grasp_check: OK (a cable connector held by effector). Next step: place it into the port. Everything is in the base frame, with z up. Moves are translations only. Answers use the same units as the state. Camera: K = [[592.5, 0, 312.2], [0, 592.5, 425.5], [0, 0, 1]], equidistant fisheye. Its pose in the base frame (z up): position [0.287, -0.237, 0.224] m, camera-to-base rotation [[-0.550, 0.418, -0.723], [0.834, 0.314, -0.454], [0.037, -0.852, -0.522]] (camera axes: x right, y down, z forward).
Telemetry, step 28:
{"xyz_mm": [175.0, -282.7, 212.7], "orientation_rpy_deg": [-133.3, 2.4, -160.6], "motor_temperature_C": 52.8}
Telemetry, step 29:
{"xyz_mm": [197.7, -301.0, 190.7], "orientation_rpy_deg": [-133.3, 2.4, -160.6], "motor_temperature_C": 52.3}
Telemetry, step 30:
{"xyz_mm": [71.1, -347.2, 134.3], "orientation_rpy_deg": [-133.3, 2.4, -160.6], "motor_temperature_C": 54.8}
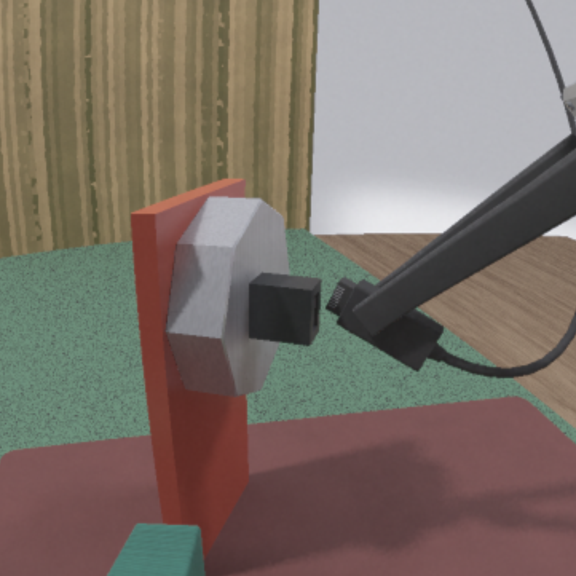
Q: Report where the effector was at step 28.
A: [175.0, -282.7, 212.7]
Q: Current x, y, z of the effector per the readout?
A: [71.1, -347.2, 134.3]
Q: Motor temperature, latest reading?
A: 54.8 C
